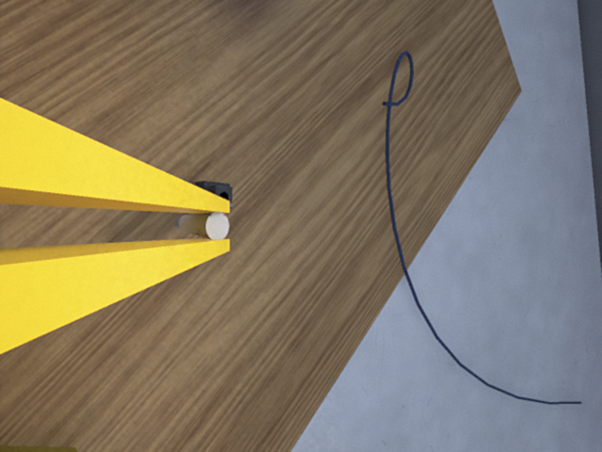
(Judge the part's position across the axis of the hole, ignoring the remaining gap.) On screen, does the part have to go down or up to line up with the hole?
Up

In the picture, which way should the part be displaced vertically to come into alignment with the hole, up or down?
Up

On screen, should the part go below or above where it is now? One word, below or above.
above

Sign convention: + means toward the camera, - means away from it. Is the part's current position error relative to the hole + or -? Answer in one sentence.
The error is +.

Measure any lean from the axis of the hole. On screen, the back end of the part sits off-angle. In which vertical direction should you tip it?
Up

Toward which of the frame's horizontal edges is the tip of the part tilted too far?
Toward the top edge

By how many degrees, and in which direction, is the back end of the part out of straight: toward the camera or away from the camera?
4.1°, away from the camera
